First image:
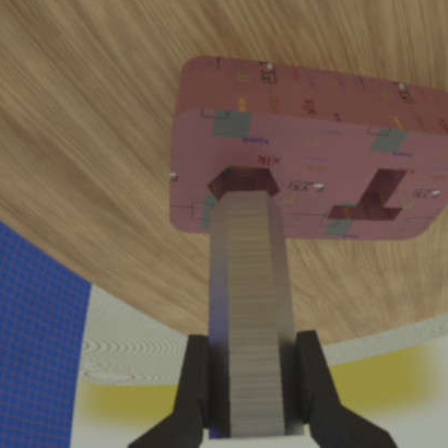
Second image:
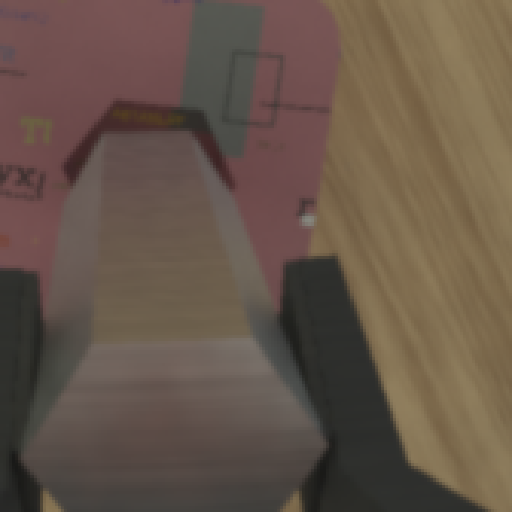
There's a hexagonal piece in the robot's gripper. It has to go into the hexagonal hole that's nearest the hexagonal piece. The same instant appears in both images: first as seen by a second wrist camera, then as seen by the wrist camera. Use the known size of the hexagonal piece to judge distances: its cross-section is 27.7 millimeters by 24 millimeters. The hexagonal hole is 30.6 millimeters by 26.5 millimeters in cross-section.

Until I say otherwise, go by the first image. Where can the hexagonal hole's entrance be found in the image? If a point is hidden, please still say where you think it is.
(243, 188)
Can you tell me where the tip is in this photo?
(246, 210)
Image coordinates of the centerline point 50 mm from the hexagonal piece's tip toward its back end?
(252, 336)
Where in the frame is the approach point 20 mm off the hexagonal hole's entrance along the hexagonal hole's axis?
(245, 229)
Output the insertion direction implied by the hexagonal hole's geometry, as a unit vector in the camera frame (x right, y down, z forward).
[-0.03, -0.71, 0.70]
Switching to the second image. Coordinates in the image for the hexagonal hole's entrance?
(149, 177)
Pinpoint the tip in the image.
(148, 201)
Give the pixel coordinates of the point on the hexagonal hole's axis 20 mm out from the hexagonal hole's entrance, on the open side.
(152, 210)
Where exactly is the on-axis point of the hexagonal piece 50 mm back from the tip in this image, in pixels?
(160, 319)
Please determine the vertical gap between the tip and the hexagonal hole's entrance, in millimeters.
12 mm
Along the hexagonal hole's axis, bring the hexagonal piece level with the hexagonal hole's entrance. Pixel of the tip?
(146, 182)
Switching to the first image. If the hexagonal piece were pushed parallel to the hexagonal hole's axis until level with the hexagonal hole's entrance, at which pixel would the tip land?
(245, 187)
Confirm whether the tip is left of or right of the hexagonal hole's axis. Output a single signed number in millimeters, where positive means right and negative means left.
0
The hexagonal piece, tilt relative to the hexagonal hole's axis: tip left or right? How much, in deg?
0.0 degrees
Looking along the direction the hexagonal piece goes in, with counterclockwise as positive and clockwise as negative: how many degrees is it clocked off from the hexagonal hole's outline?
9.3°
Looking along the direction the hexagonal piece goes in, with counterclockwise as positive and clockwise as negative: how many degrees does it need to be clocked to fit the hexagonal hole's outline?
-9.3°
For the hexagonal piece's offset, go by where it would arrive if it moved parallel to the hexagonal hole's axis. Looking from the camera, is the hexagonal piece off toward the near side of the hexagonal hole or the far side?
Near side
